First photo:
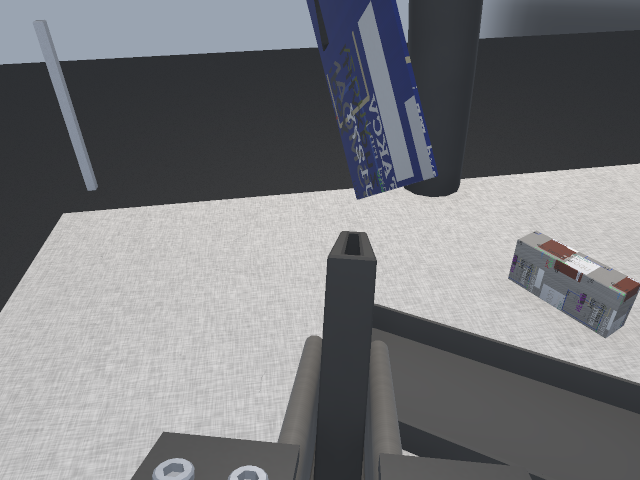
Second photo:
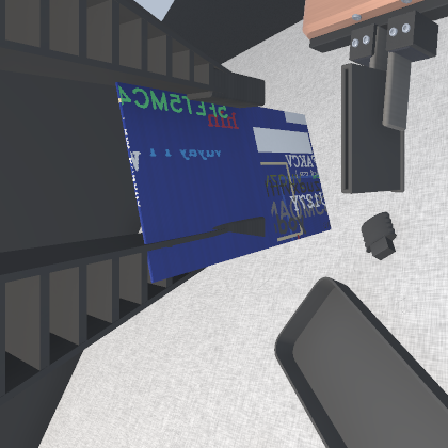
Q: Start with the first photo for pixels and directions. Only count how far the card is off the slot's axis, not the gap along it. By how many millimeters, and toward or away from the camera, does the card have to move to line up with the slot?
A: 19.9 mm toward the camera.
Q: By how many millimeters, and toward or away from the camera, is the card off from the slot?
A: 19.9 mm away from the camera.
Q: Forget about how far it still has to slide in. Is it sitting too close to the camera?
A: No
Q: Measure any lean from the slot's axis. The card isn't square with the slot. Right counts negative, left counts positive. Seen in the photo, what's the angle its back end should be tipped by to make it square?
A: -18.0°
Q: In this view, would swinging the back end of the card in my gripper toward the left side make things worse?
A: Yes
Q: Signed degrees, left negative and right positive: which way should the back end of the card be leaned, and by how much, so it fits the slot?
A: +18.0°
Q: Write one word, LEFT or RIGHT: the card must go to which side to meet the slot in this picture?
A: LEFT
